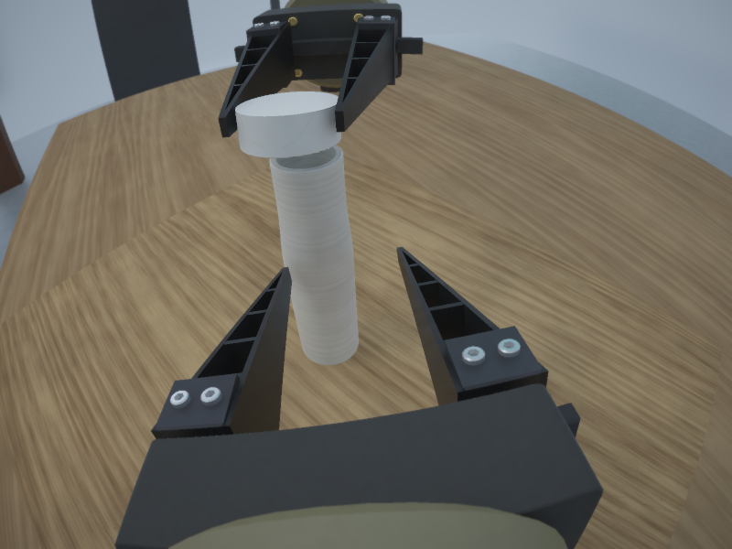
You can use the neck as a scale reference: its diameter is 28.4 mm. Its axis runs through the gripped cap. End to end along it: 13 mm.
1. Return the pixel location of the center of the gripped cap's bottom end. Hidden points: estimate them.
(290, 140)
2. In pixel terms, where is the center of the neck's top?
(305, 154)
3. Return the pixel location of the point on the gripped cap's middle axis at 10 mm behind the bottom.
(288, 112)
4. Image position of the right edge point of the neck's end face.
(341, 150)
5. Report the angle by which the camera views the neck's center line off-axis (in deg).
65°
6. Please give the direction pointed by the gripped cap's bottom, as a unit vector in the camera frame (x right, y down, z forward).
[0.00, 0.80, 0.60]
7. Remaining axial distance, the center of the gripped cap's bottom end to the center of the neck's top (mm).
12.7 mm
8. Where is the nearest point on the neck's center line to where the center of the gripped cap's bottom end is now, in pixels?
(302, 124)
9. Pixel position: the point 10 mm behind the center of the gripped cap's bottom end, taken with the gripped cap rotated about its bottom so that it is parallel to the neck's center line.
(287, 112)
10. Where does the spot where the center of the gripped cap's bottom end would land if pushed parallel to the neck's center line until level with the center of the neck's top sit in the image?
(294, 172)
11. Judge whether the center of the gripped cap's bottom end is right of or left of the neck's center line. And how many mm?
left, 4.8 mm
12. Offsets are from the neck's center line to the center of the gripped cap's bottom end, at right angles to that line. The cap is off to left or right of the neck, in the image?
Left
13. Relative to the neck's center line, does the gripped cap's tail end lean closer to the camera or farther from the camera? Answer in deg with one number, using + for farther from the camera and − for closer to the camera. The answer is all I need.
5
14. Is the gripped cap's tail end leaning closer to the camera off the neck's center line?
no
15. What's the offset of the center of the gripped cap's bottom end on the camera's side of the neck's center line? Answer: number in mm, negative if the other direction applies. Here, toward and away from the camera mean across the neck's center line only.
13.7
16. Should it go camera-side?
No.
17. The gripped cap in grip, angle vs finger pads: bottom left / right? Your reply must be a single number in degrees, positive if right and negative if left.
-1
